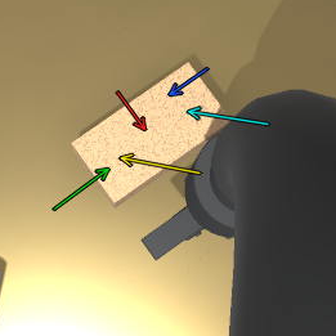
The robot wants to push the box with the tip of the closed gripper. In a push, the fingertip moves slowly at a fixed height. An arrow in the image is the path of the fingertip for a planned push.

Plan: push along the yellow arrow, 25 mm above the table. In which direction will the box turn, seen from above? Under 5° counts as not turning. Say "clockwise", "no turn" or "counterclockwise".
clockwise
